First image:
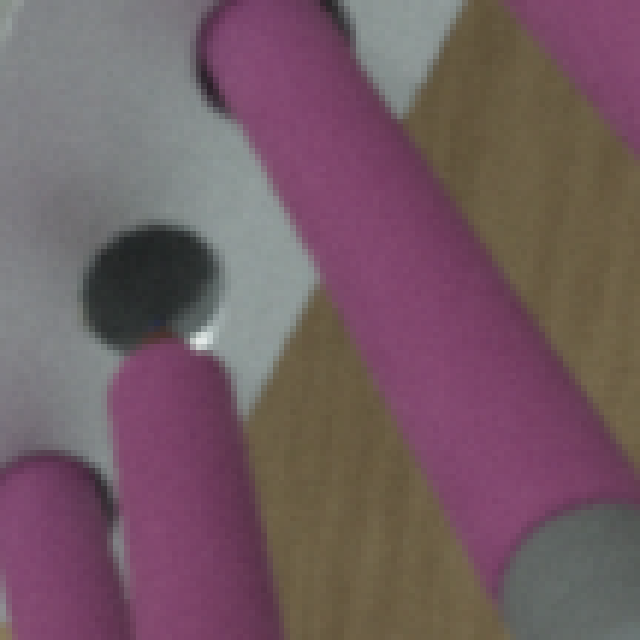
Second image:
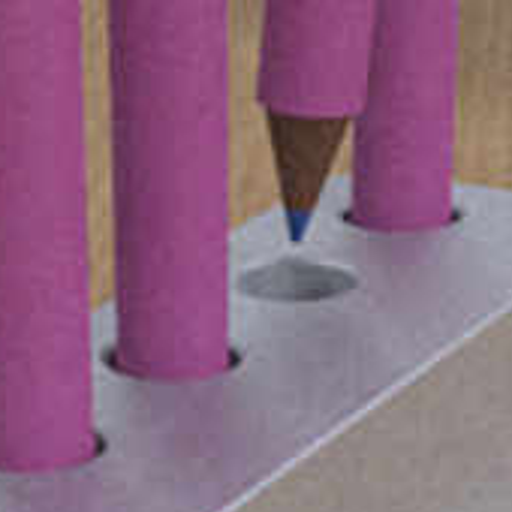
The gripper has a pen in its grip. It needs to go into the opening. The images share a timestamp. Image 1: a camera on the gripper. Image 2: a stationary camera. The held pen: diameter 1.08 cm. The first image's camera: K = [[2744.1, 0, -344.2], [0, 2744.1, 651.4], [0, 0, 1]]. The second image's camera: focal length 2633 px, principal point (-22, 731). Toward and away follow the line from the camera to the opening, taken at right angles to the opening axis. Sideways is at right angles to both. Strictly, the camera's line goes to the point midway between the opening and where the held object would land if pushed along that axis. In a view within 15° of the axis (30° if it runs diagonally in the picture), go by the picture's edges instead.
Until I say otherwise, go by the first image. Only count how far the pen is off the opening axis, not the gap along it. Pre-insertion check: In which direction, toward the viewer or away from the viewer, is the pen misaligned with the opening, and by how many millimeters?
Away from the viewer, 1.4 mm
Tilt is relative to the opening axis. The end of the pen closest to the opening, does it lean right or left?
It leans right.
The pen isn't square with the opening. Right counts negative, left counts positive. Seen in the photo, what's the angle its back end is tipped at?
5°
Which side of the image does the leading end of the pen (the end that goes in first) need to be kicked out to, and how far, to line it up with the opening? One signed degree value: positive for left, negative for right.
5°
